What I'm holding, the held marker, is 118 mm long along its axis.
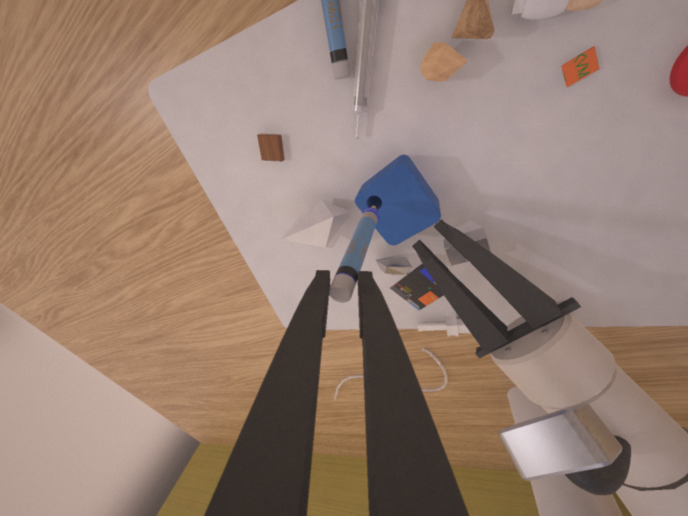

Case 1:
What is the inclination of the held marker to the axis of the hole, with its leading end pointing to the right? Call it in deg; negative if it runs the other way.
1
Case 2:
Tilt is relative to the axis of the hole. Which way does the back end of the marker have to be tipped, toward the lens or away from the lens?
Toward the lens
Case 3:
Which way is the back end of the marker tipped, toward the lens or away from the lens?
Away from the lens
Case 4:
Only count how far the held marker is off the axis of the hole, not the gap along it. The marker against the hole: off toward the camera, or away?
toward the camera
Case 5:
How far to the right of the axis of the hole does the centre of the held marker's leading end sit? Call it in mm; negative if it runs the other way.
1
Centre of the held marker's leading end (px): [374, 205]
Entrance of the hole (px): [374, 203]
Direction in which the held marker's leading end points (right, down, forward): [0.26, -0.59, 0.76]
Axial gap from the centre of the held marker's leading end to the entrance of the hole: 11 mm
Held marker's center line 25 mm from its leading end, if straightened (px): [370, 217]
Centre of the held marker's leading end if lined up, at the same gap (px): [372, 207]
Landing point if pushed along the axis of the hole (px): [376, 201]
